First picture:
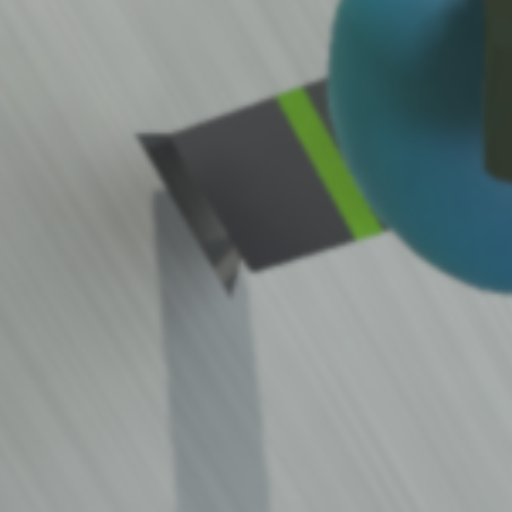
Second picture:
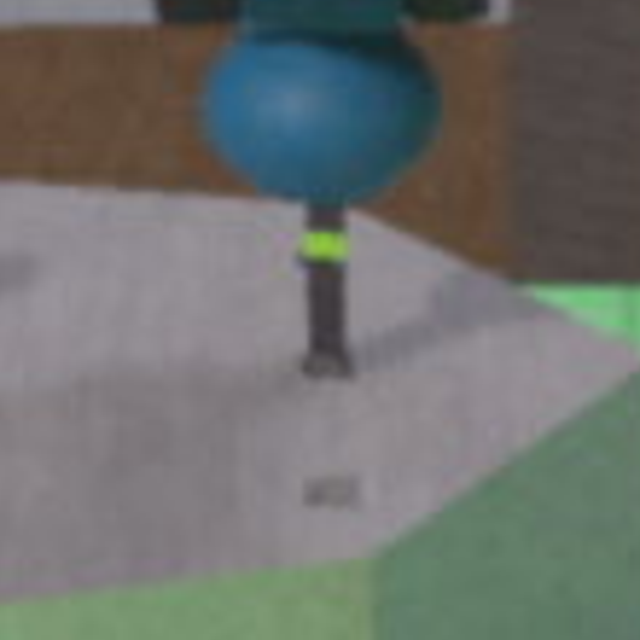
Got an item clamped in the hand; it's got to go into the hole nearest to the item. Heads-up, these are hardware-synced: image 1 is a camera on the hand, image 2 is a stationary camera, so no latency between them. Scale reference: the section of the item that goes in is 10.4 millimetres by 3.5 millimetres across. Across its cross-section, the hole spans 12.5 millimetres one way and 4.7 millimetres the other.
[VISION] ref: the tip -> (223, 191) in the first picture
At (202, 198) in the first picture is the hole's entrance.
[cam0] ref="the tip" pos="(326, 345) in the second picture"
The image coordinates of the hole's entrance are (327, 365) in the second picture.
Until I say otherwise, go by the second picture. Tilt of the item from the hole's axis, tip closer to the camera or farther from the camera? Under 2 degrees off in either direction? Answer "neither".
neither

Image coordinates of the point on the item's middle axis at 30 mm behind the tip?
(322, 12)

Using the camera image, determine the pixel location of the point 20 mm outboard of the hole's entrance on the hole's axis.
(324, 144)

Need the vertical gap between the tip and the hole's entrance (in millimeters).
2 mm

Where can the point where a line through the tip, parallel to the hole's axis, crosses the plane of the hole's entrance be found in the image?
(327, 365)

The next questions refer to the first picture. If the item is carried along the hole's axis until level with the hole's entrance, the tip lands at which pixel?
(202, 198)

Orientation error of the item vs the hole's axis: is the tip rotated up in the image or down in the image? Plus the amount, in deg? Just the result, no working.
0 degrees

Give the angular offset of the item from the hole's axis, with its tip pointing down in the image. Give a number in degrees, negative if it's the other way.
0
